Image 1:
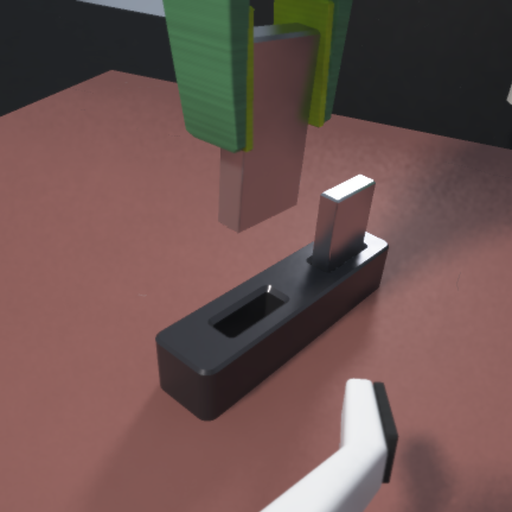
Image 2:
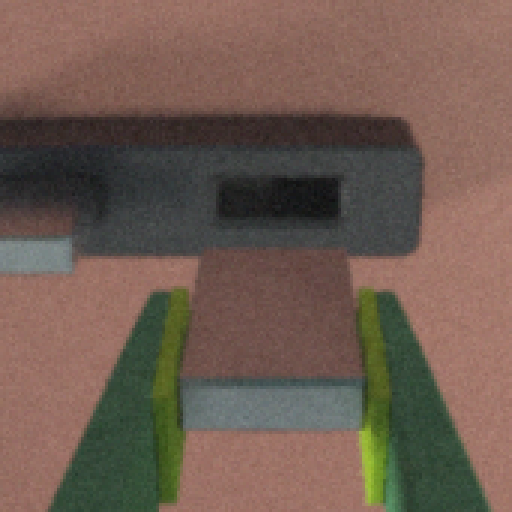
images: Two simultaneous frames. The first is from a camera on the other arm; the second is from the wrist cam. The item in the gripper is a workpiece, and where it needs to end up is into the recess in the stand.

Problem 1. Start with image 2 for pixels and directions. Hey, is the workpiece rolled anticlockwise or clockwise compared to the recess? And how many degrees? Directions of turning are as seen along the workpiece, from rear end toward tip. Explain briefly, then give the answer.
Across its tip, its midline runs from (206, 268) to (342, 268)
Matched to the recess, that would run from (206, 268) to (342, 268)
So it's rolled about 0°
Answer: 0°
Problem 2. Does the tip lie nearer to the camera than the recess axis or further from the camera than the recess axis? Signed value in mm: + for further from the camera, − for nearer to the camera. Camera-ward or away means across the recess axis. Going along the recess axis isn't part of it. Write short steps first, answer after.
Image 2: tip at (274, 268), recess at (277, 200)
Image 1: tip at (259, 214), recess at (250, 309)
Let g be the gap along the axis, d the offset away from image 2's camera, and s the offset to the right in image 2
s ≈ -0.5 mm
In image 2 it looks 11.5 mm out along the axis: 0.35 g + 0.94 d = 11.5
In image 1 it looks 27.2 mm out along the axis: 0.77 g + 0.43 d - 0.47 s = 27.2
Solving: g = 35.6 mm, d = -1.0 mm
Answer: -1.0
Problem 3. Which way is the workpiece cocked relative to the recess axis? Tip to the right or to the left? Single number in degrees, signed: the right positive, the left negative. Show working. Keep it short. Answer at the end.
Tip at (274, 268)
30 mm back along its center line: (273, 345)
If it were straight, that would be at (273, 352)
The difference has a component of 0.2 px to the left
At about 6.86 px/mm, that's 0.2 / 6.86 = 0.0 mm
Its rear end leans asin(0.0 / 30) = 0° that way
Answer: 0
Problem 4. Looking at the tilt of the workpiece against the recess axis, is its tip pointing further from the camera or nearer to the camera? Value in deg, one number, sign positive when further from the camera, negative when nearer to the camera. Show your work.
If it were straight, the workpiece would be seen about 24° from end-on
It's seen about 22° from end-on
Its rear end leans 24 - 22 = 2° nearer to the camera, so its tip points further from the camera
Answer: +2
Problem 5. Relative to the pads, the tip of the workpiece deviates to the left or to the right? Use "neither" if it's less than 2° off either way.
neither
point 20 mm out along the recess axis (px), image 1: (252, 259)
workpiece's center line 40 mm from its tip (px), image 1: (272, 68)
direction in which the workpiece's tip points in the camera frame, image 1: [-0.16, 0.77, 0.61]
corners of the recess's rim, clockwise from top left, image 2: (214, 180), (341, 180), (340, 221), (215, 221)
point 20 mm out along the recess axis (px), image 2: (277, 238)
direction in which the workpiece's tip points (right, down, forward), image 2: [0.00, -0.35, 0.94]
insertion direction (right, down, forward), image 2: [0.00, -0.38, 0.92]
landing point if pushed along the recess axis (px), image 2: (275, 195)
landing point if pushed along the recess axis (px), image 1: (253, 310)
